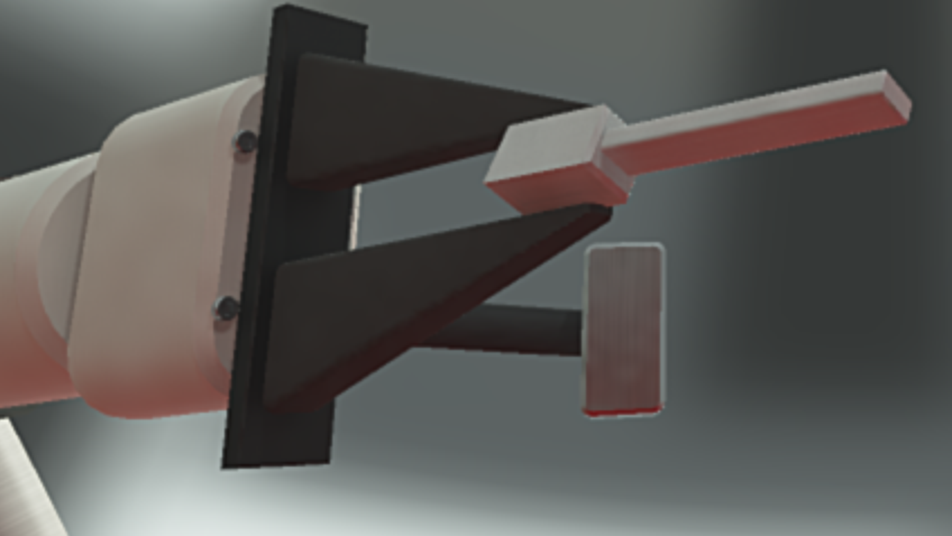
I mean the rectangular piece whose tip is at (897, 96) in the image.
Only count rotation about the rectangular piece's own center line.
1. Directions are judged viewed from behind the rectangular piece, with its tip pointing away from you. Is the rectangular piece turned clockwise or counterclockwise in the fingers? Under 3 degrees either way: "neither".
counterclockwise
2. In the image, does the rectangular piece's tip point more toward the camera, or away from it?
toward
